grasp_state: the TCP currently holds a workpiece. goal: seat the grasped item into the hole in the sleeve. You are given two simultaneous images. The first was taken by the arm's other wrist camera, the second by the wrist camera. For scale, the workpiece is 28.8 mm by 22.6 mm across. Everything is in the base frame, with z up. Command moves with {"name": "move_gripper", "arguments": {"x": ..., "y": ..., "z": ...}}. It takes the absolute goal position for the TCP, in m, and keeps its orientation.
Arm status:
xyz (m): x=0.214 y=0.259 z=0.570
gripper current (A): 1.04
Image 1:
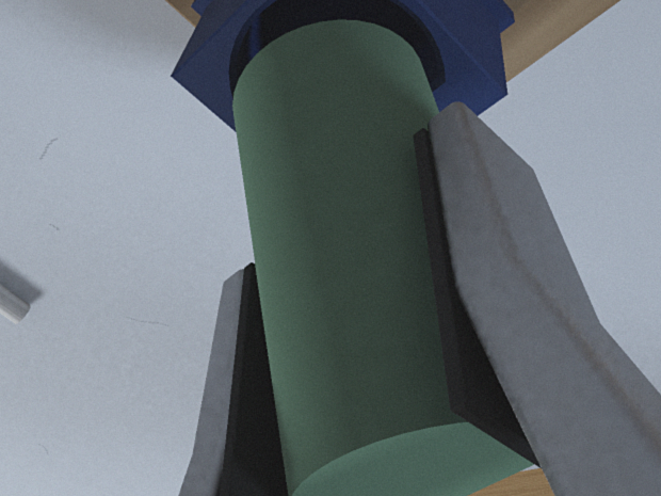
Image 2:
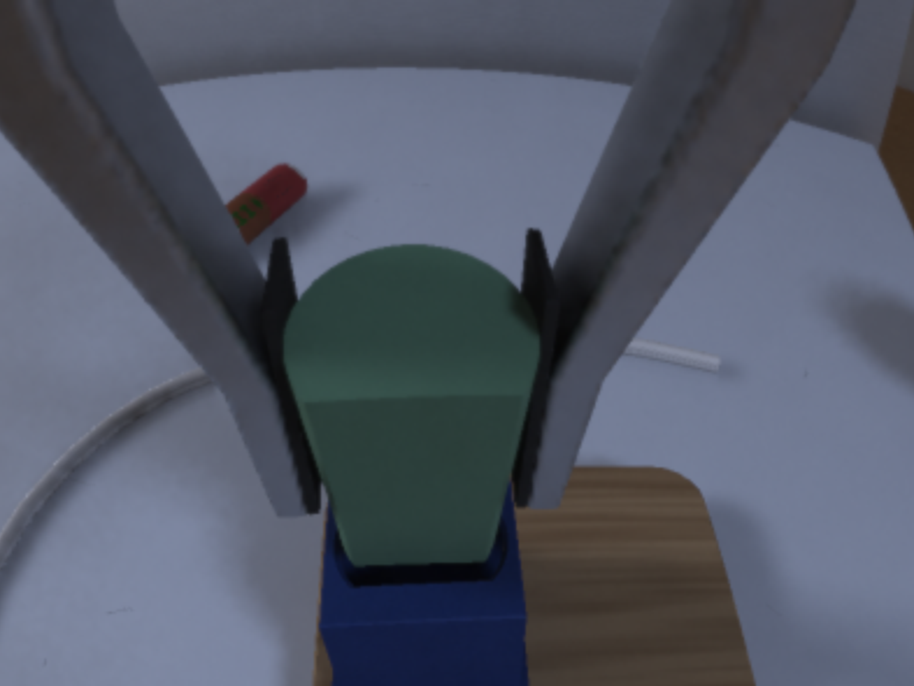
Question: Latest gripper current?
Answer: 1.04 A
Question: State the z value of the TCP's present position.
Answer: 0.570
